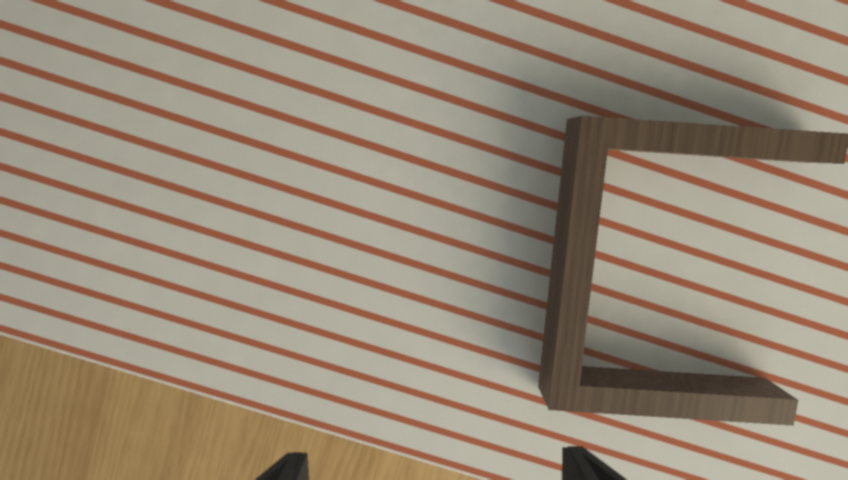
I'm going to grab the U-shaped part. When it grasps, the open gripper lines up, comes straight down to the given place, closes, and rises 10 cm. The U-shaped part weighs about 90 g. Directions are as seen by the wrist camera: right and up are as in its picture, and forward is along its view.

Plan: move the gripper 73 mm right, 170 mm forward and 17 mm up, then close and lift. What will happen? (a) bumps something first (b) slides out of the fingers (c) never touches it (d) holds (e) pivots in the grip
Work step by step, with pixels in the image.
Open fingertips: [516, 300] and [617, 297]
Their height above the table: 14 mm
Way in: clear.
The fingers overlap it by 13 mm from their tips.
Width at the pads: 14 mm
Once gripped, the pads press on it about 5° from head-on.
Weight: about 90 g
Center of mass: [645, 269], 42 mm horizontally from the middle of where it's gripped
The pads can hold that.
Answer: d
